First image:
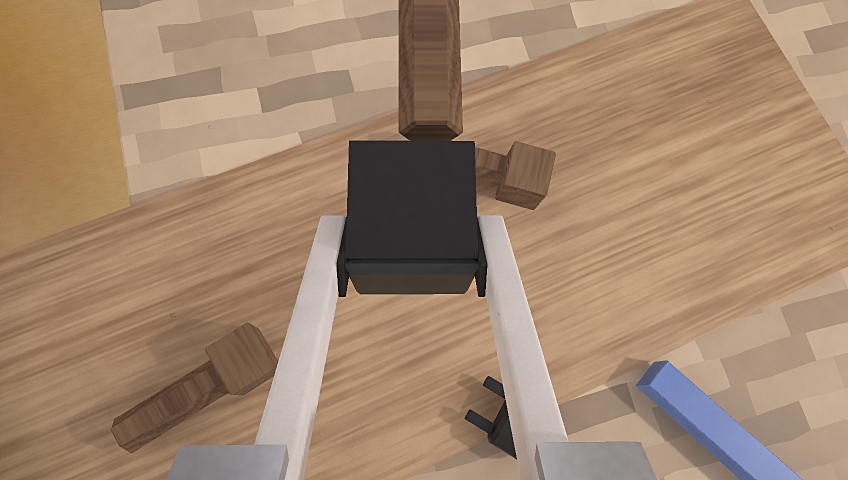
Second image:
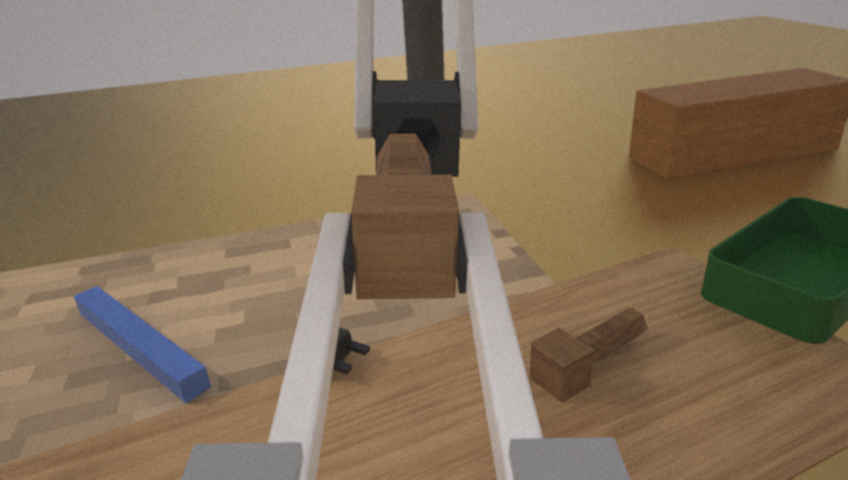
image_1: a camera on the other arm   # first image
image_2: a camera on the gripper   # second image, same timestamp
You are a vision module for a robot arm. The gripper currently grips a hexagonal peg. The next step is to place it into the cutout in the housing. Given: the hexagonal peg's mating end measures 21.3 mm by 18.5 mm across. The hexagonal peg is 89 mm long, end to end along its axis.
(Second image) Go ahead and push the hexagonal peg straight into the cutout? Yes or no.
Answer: No. Move the hexagonal peg 6.4 mm right and 2.1 mm to the near side. Then push it straight in.
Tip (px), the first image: (430, 135)
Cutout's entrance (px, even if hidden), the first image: (411, 163)
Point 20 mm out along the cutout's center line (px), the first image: (411, 106)
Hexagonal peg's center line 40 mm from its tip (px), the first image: (429, 28)
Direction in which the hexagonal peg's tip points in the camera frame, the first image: [0.01, 0.97, -0.24]
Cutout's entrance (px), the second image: (417, 140)
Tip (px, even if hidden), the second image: (403, 154)
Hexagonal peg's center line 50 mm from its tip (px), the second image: (404, 202)
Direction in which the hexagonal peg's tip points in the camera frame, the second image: [-0.04, -0.46, 0.89]
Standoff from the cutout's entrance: 10.8 mm
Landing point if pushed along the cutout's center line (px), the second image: (403, 145)
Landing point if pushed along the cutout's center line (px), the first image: (431, 165)
